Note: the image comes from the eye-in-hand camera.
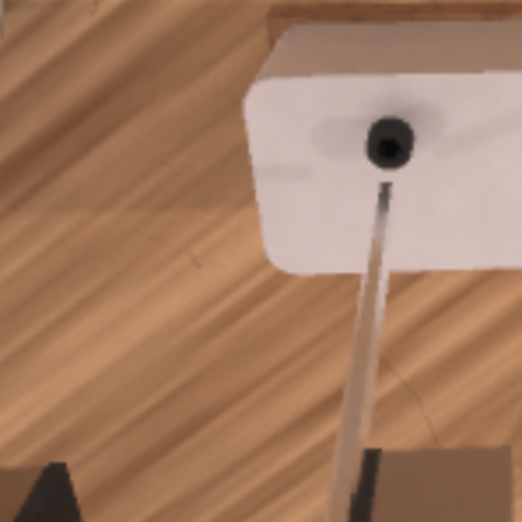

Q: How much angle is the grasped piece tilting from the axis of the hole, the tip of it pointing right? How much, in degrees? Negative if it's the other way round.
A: -2
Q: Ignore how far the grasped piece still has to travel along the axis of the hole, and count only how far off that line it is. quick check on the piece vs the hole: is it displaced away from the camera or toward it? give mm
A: away from the camera, 6.5 mm
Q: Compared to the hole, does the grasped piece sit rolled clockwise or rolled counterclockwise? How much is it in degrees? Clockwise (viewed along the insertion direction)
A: Can't tell exactly from this view: probably between 29° clockwise and 13° counterclockwise. I'd look again from closer, or from another side.
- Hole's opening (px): (388, 149)
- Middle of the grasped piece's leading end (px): (387, 189)
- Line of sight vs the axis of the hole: 27°
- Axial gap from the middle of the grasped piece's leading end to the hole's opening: 2.5 mm
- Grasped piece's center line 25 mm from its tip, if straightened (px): (370, 269)
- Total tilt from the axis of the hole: 2°
